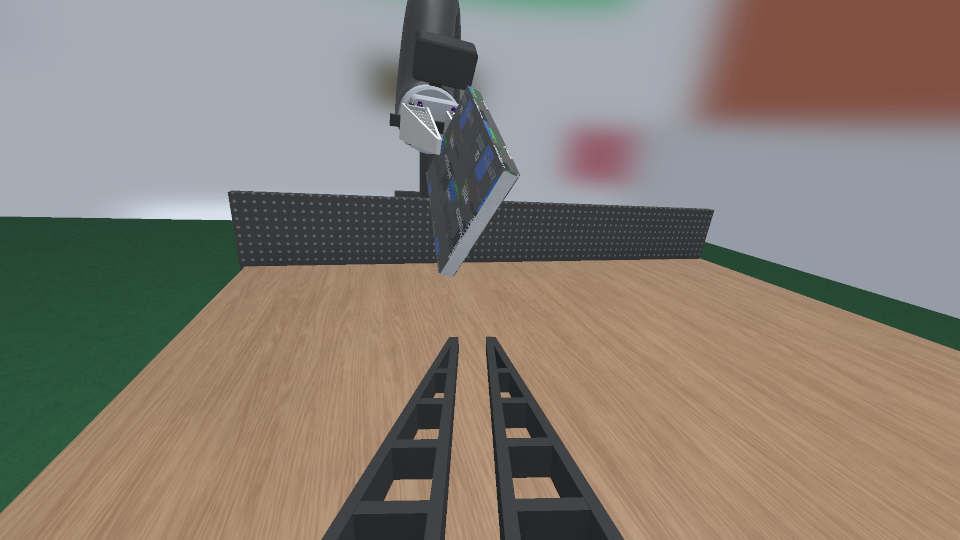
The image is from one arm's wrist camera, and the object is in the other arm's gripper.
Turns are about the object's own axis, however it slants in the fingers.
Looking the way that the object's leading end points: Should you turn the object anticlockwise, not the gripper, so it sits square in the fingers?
no
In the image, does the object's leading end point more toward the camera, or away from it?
toward
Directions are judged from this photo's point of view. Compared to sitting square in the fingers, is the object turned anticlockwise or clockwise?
clockwise
